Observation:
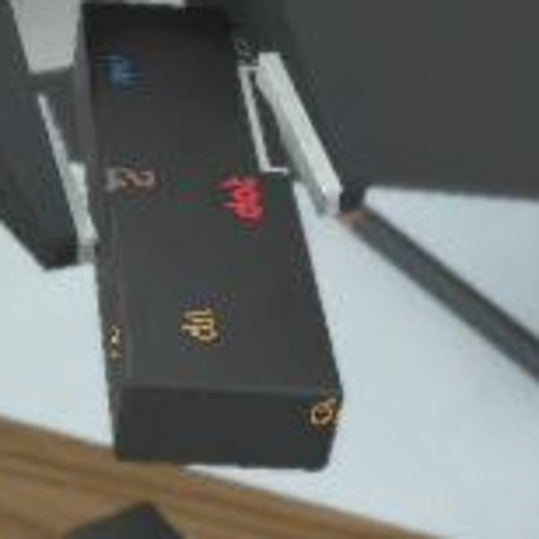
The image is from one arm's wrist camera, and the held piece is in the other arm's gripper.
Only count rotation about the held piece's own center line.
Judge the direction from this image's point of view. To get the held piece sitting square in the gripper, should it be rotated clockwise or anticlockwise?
anticlockwise
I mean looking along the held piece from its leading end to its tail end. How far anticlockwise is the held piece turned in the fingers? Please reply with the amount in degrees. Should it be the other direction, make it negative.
-8
